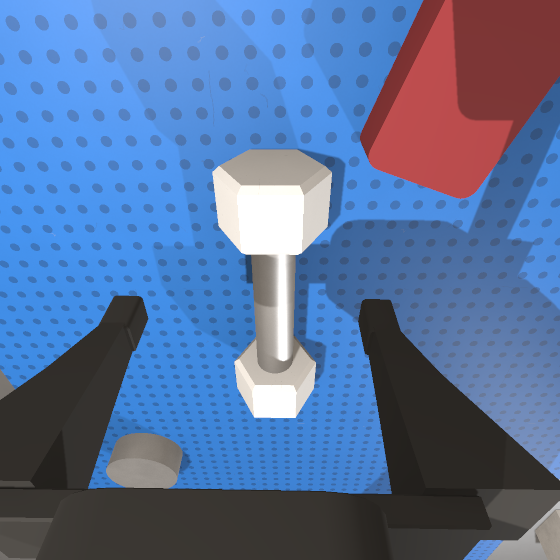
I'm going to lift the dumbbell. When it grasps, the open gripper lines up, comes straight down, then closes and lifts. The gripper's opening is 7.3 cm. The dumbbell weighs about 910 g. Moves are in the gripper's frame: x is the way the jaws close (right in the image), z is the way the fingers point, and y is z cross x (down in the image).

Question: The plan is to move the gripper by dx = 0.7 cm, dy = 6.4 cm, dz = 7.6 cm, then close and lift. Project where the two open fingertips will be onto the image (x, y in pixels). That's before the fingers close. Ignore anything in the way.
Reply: [215, 301] and [337, 303]

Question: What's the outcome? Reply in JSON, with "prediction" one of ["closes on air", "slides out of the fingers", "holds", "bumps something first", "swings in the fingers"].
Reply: {"prediction": "holds"}

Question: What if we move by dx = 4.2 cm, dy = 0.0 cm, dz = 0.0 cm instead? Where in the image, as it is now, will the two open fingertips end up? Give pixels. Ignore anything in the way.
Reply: [269, 309] and [483, 312]

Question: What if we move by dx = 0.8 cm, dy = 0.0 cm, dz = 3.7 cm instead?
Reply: [190, 247] and [365, 250]

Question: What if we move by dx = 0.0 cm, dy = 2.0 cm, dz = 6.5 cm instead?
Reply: [190, 250] and [335, 252]

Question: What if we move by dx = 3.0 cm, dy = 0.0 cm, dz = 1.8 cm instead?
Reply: [238, 277] and [431, 280]

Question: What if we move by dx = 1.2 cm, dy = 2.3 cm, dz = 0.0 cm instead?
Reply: [190, 354] and [382, 357]

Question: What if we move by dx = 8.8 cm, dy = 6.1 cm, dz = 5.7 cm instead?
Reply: [356, 322] and [488, 324]

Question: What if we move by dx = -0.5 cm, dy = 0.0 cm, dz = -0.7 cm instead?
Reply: [125, 321] and [347, 324]

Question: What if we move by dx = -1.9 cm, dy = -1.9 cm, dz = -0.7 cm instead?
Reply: [63, 275] and [308, 278]
